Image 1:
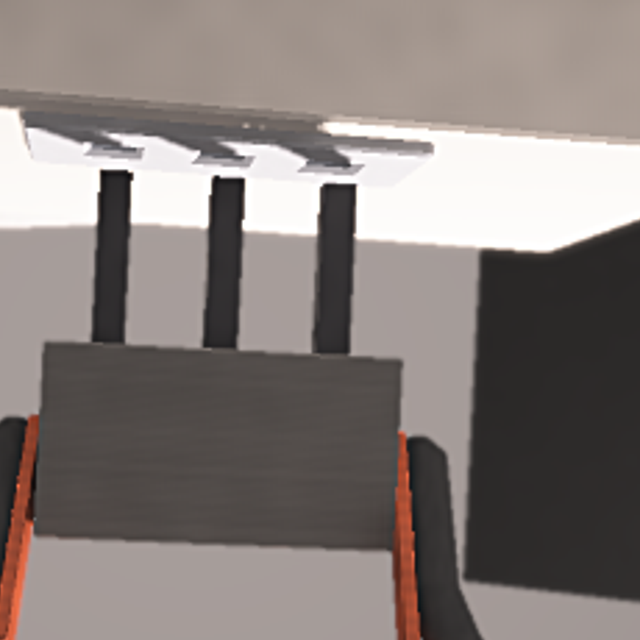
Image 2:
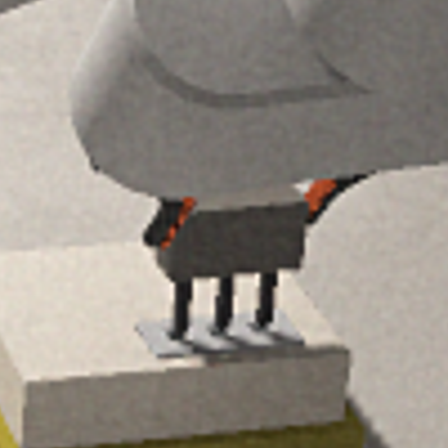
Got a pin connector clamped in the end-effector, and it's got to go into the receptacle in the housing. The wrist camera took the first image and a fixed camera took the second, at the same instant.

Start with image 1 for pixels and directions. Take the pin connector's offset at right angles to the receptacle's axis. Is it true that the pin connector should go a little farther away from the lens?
Yes
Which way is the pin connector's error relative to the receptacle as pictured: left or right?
Right
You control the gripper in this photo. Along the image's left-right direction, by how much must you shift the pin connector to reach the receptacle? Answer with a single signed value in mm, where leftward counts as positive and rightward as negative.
+1 mm
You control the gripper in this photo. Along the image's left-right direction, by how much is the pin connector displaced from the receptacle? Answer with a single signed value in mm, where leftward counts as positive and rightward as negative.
-1 mm
